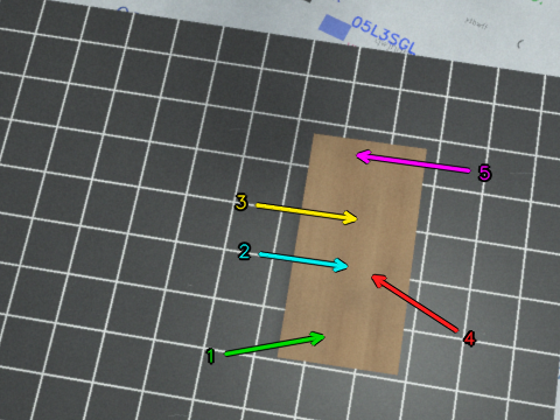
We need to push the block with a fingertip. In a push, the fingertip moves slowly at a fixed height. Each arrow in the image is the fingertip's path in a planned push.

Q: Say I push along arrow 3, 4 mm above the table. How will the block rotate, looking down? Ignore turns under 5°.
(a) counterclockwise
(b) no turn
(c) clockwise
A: c
